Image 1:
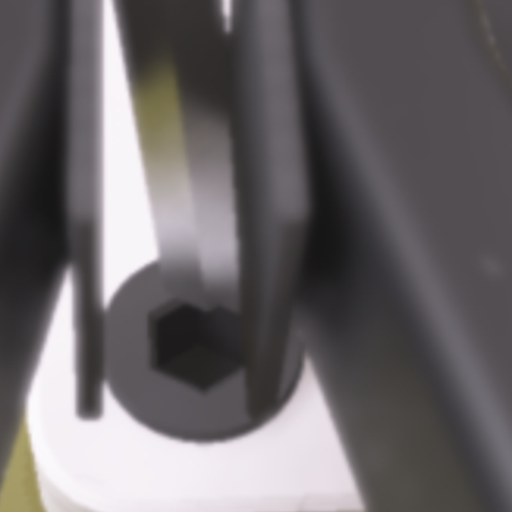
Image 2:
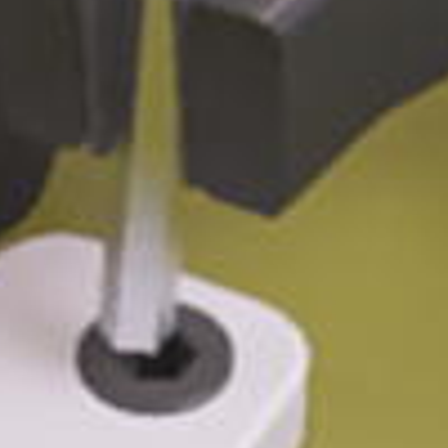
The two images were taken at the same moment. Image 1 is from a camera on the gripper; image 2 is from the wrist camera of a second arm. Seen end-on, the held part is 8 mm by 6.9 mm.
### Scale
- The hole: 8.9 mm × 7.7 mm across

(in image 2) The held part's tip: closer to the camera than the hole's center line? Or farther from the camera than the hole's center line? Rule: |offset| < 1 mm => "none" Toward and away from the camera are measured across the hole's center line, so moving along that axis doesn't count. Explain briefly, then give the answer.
Image 2: tip at (135, 330), hole at (155, 350)
Image 1: tip at (205, 270), hole at (201, 338)
Let g be the gap along the axis, d the offset away from image 2's camera, and s the offset to the right in image 2
s ≈ -2.1 mm
In image 2 it looks 2.2 mm out along the axis: 0.71 g + 0.7 d = 2.2
In image 1 it looks 5.5 mm out along the axis: 0.46 g - 0.73 d - 0.51 s = 5.5
Solving: g = 5.6 mm, d = -2.5 mm
=> Closer

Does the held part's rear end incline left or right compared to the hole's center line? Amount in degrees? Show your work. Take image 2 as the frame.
Tip at (135, 330)
30 mm back along its center line: (156, 107)
If it were straight, that would be at (130, 106)
The difference has a component of 25.8 px right
At about 10.29 px/mm, that's 25.8 / 10.29 = 2.5 mm
Its rear end leans asin(2.5 / 30) = 5° that way, so its tip points left
=> Right, 5°

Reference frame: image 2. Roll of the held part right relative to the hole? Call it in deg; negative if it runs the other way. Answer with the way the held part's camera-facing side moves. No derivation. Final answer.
-1
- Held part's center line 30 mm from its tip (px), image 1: (178, 65)
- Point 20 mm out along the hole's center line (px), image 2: (153, 211)
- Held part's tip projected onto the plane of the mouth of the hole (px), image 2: (136, 367)
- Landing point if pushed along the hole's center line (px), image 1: (205, 303)

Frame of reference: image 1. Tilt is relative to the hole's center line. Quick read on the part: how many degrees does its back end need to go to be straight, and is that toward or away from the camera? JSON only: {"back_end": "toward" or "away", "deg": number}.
{"back_end": "away", "deg": 3}

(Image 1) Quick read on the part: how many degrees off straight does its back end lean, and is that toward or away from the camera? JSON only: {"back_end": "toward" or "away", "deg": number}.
{"back_end": "toward", "deg": 3}
